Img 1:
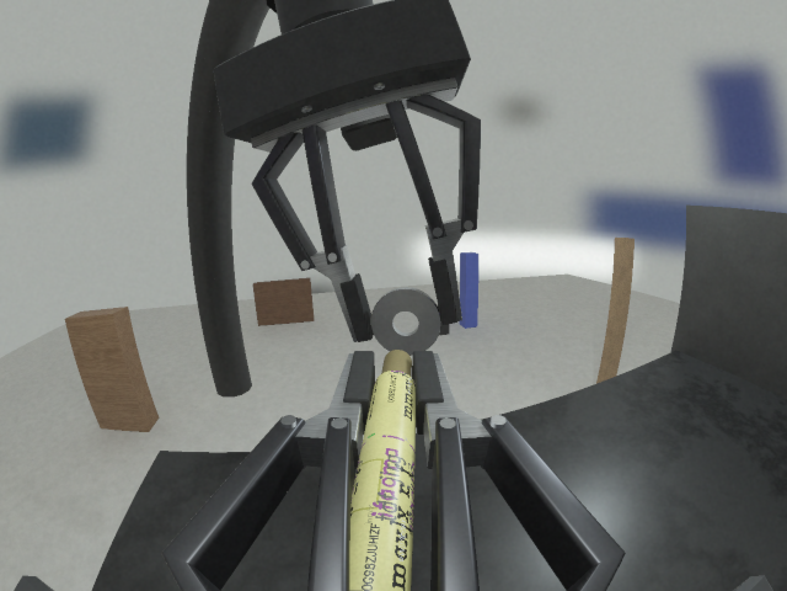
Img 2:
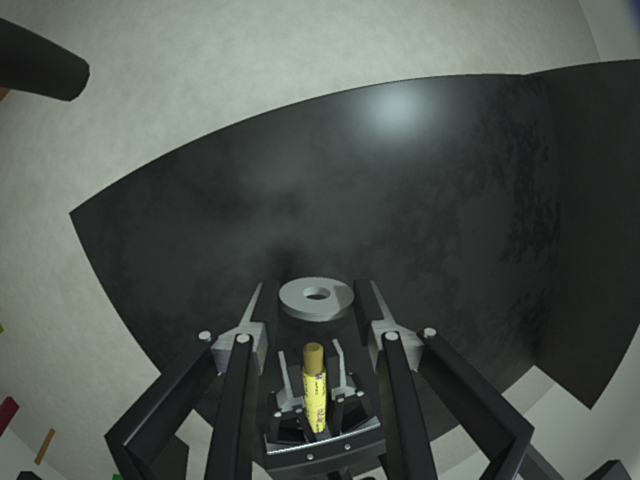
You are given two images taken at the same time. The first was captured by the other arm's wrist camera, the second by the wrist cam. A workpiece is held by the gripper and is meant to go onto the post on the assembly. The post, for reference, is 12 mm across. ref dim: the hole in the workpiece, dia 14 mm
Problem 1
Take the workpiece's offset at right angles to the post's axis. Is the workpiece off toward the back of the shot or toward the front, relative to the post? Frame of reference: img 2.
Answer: Toward the front

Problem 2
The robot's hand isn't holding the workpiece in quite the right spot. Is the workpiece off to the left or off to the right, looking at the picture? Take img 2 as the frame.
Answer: It's off to the right.

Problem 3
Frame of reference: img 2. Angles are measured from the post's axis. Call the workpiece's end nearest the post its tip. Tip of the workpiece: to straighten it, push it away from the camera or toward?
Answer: Away

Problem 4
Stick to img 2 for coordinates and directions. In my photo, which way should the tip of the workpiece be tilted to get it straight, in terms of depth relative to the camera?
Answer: Away from the camera

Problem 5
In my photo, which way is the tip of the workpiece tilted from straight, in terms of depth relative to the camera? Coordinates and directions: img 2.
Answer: Toward the camera

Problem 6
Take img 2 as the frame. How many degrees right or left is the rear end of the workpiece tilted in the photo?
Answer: 3° right.
